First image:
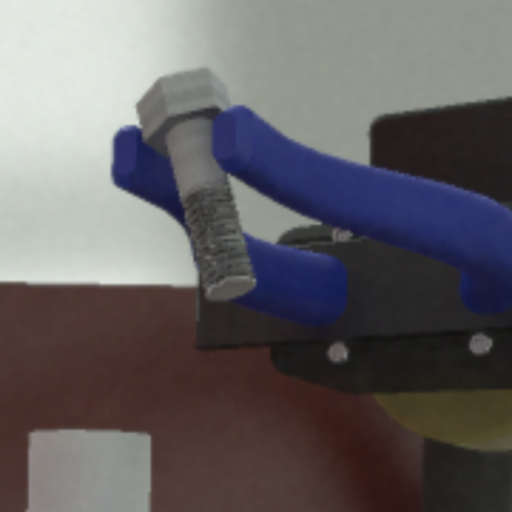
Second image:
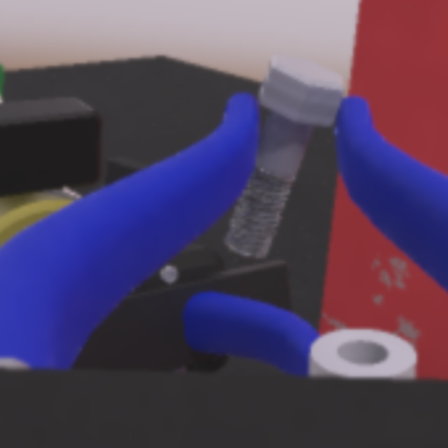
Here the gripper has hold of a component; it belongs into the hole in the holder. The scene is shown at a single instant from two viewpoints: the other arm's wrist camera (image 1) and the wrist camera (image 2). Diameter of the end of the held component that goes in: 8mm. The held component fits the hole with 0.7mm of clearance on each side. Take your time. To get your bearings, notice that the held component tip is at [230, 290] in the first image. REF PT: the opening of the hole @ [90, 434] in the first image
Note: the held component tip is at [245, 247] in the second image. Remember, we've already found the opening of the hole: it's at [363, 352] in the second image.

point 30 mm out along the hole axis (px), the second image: [369, 195]
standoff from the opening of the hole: 21.6 mm

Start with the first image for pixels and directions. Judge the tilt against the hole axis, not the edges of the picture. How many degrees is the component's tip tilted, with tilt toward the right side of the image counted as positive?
14.6°

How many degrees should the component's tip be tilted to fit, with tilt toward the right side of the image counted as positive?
-14.6°
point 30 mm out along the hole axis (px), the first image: [95, 242]

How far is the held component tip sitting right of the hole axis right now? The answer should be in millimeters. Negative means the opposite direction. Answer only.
20.9

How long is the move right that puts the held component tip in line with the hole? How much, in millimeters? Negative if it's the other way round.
-20.9

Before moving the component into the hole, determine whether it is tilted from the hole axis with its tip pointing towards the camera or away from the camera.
towards

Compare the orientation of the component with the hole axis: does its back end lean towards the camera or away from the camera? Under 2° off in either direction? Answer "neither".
away
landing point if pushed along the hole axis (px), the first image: [227, 434]
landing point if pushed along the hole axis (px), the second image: [244, 361]
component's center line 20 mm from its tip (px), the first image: [199, 169]

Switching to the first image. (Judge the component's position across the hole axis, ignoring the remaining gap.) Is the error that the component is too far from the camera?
No

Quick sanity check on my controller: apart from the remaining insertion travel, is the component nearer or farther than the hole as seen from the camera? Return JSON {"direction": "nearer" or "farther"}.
{"direction": "nearer"}
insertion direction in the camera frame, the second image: [-0.02, 0.97, 0.25]

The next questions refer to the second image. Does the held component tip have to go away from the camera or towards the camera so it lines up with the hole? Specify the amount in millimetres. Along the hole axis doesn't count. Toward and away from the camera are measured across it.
4.9 mm away

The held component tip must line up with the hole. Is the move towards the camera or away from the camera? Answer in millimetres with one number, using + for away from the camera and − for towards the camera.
4.9
